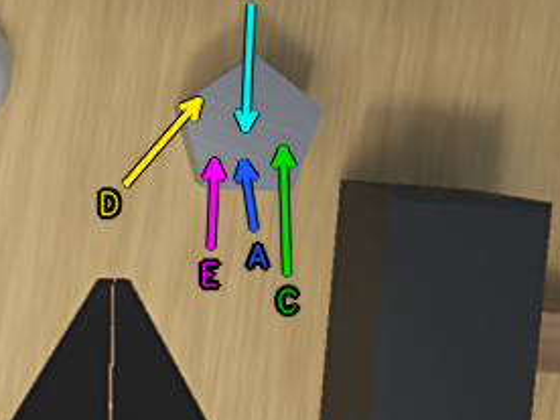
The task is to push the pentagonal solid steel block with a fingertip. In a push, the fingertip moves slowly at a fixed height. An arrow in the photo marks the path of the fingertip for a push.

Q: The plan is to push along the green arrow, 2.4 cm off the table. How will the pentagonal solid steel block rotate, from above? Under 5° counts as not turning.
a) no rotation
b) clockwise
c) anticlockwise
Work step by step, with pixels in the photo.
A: The push goes from (286, 273) to (283, 148).
In the photo, it goes mostly up.
The center of mass is at (242, 129).
The push's line passes right of the center of mass.
Pushing up, right of the center of mass, turns it counterclockwise.
Answer: c
